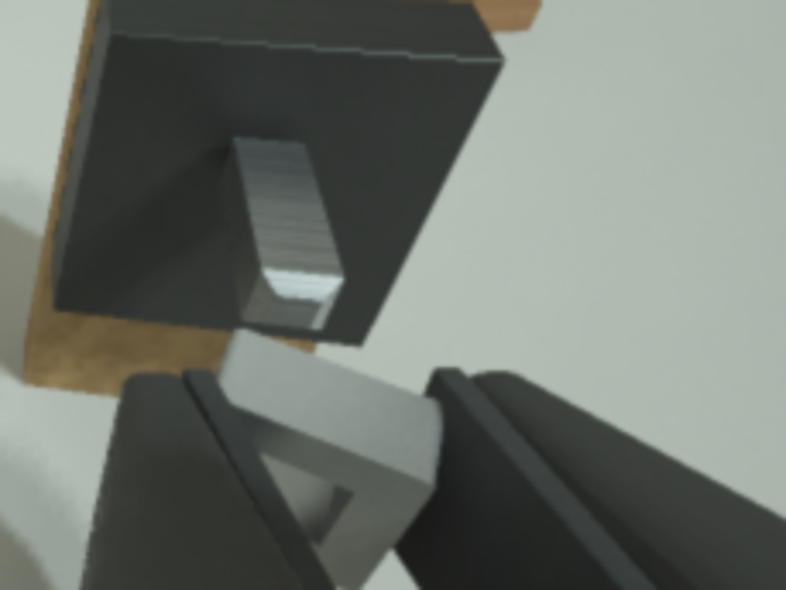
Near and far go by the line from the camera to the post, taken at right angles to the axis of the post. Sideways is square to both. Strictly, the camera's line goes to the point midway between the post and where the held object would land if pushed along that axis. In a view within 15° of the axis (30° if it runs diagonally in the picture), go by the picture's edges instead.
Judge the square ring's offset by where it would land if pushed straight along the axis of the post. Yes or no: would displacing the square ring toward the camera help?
Yes

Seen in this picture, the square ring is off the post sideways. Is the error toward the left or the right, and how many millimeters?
Toward the left, 1.0 mm

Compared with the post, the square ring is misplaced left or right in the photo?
Left

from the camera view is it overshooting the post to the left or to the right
to the left

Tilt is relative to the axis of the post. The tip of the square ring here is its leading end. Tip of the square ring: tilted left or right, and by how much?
Right by 18°

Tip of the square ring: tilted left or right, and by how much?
Right by 18°
